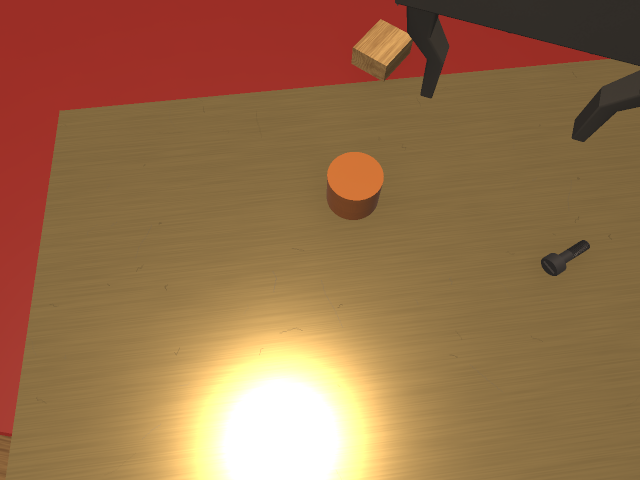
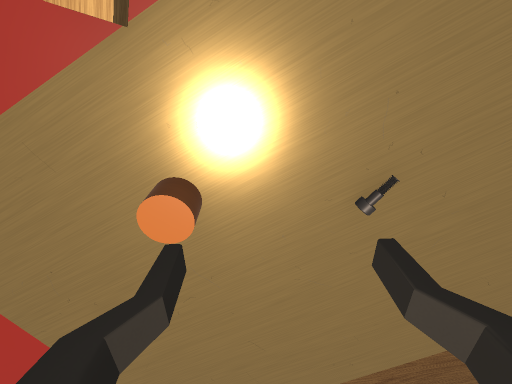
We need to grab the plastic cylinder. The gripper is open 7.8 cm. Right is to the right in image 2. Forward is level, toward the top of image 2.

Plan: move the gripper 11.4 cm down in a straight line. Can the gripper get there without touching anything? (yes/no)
no
